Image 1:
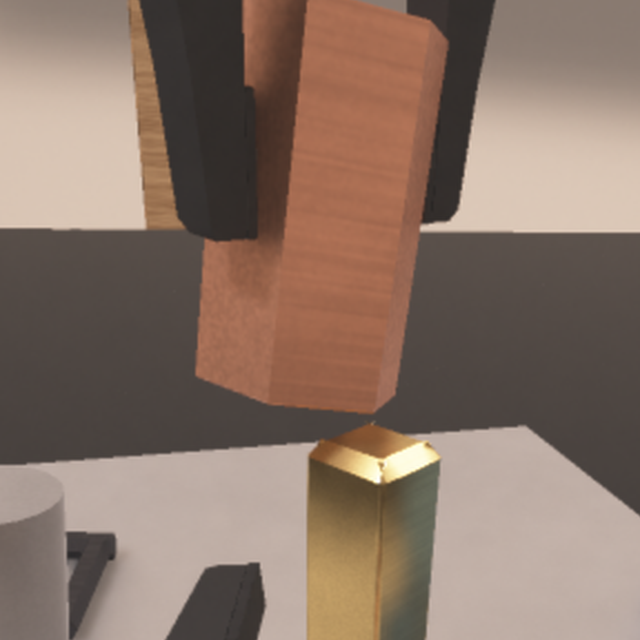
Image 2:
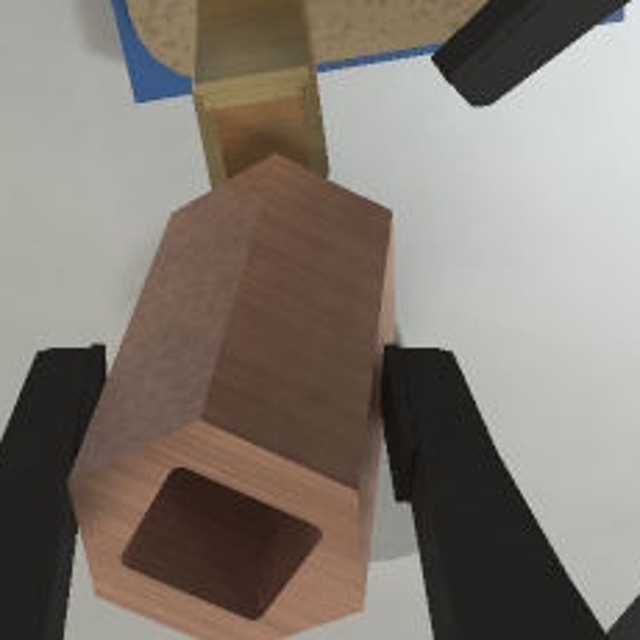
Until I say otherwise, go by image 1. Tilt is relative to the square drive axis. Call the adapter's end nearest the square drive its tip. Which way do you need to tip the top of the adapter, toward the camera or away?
toward

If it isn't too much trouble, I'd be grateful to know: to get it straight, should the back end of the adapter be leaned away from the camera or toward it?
Toward

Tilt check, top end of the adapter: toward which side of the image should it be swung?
Left

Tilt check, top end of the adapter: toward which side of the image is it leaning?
Right

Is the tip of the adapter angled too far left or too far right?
Too far left

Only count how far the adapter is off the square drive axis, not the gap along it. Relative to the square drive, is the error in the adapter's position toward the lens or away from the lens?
Away from the lens

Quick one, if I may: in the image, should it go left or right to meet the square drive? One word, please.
right

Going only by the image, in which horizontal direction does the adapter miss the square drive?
Leftward
